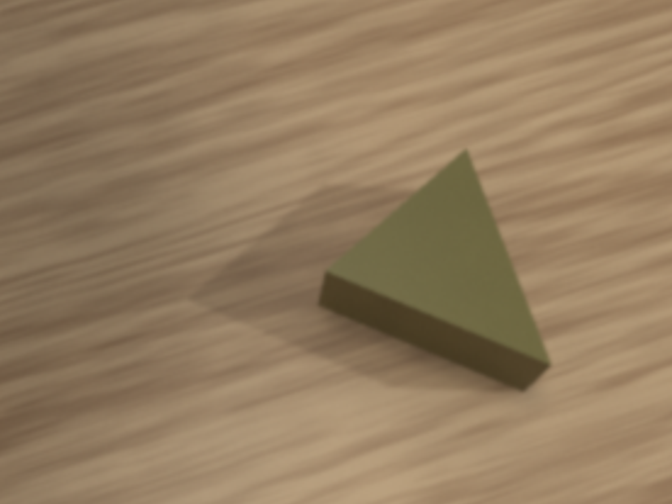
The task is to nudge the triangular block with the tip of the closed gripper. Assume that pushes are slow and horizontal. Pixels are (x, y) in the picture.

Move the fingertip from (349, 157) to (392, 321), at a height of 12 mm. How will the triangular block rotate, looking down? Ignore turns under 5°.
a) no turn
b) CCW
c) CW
b
